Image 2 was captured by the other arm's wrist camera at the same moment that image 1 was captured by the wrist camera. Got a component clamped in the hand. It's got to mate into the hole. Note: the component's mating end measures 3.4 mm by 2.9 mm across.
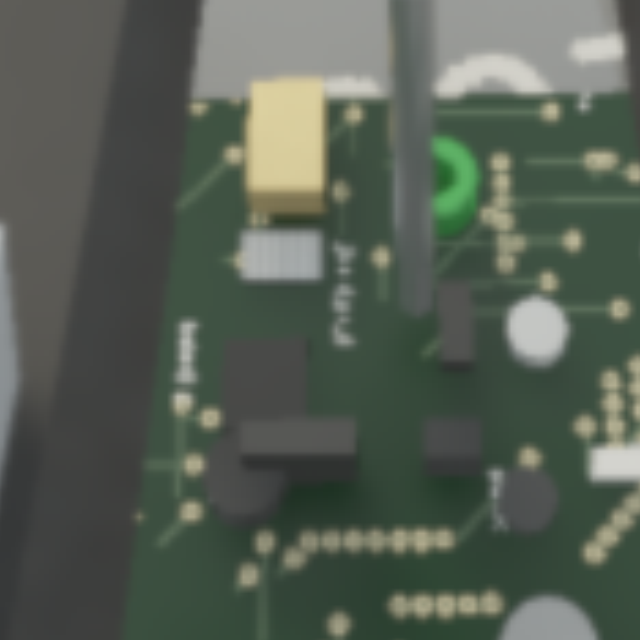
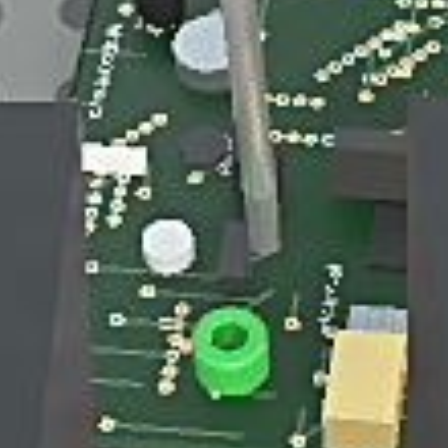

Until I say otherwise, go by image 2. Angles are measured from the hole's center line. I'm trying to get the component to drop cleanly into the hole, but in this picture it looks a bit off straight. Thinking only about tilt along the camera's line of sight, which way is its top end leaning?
Toward the camera

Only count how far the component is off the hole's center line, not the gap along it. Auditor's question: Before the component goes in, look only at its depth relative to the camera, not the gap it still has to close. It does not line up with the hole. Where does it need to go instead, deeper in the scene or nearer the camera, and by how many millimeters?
Nearer the camera, 10.7 mm

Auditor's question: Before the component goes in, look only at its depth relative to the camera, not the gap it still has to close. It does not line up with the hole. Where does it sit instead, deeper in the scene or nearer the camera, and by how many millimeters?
Deeper in the scene, 10.7 mm

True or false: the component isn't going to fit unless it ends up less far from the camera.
True

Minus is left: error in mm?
4.7 mm

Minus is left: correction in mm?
-4.7 mm
